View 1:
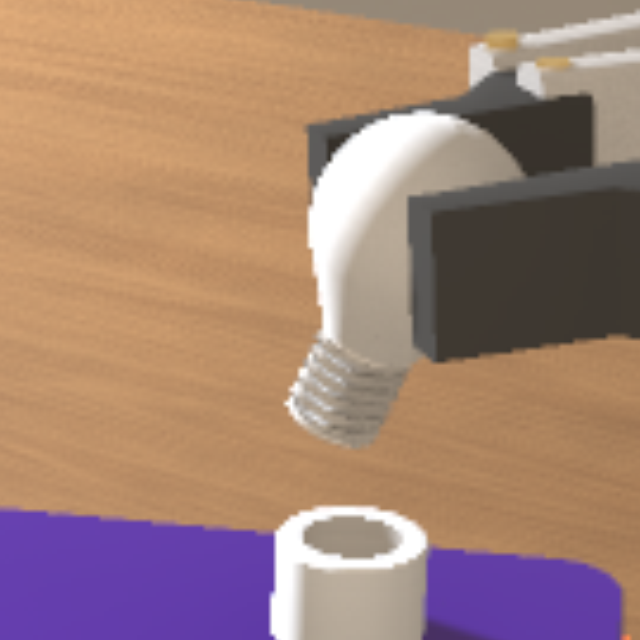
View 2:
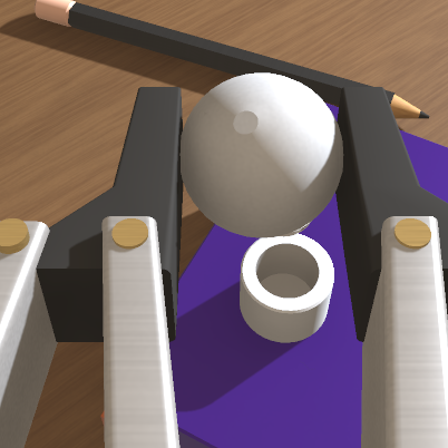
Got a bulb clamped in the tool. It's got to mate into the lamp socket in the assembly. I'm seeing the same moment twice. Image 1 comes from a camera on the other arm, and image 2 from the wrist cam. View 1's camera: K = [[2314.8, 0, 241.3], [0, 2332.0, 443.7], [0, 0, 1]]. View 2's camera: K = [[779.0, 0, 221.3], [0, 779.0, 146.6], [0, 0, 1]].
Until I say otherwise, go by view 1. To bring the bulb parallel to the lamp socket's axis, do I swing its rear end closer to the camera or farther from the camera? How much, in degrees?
5° farther

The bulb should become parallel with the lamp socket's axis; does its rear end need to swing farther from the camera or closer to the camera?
Farther

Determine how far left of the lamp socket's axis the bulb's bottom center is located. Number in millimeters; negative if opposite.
3

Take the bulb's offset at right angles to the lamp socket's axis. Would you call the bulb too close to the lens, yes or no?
Yes

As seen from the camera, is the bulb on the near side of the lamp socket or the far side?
near

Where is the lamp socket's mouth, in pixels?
[352, 536]

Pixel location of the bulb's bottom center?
[330, 421]

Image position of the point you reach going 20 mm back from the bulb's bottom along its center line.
[397, 280]

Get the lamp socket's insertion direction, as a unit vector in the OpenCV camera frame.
[-0.03, 0.93, 0.38]

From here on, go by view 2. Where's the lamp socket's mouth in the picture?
[287, 270]

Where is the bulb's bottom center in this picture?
[285, 207]

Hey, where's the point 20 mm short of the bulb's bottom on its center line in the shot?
[268, 171]

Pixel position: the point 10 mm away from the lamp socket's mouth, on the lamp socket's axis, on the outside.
[290, 243]

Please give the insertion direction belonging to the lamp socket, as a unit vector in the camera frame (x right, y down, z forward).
[0.00, 0.64, 0.77]

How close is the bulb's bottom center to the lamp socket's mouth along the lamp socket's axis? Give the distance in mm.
16 mm

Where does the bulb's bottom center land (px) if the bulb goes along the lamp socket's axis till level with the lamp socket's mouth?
[280, 253]

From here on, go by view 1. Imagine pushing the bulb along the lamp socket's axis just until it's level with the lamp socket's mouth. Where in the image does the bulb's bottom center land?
[325, 544]
